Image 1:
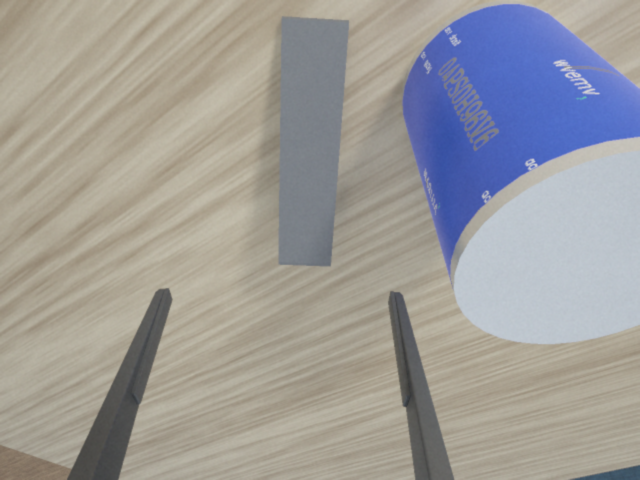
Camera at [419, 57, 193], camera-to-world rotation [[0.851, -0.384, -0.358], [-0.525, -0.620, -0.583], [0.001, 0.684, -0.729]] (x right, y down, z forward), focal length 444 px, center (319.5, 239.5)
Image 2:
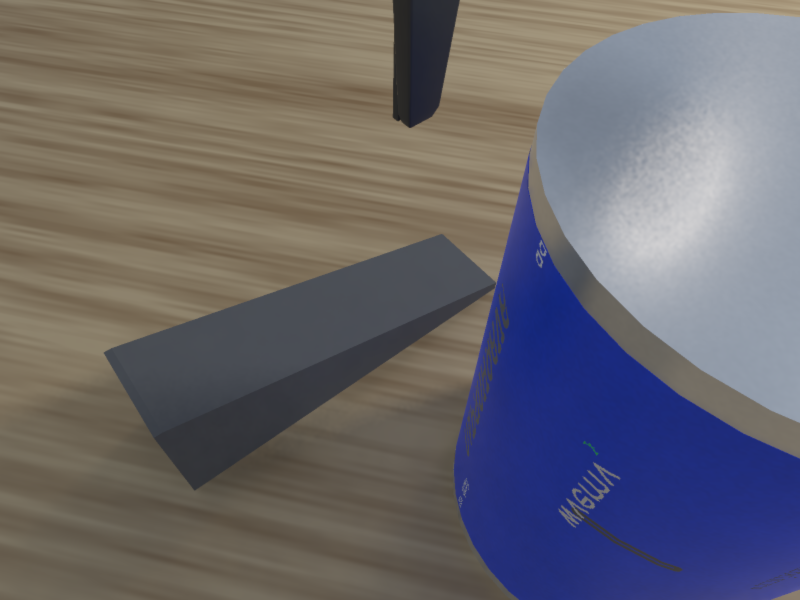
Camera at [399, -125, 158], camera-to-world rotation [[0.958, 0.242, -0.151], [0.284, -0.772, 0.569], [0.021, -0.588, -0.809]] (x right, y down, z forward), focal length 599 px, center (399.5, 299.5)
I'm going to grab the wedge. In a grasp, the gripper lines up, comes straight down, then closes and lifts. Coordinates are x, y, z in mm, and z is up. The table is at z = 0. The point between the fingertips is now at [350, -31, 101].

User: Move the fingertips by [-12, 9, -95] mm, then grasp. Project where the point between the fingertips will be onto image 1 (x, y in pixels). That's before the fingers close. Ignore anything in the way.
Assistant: [261, 139]

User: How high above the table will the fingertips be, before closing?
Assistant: 6 mm

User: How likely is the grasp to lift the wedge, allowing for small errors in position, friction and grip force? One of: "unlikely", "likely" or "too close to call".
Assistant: too close to call

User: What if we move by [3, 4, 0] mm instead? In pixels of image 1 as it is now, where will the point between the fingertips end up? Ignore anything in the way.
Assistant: [282, 285]

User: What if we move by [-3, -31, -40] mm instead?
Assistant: [321, 265]

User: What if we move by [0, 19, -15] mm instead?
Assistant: [249, 227]

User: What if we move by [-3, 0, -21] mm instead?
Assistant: [277, 253]
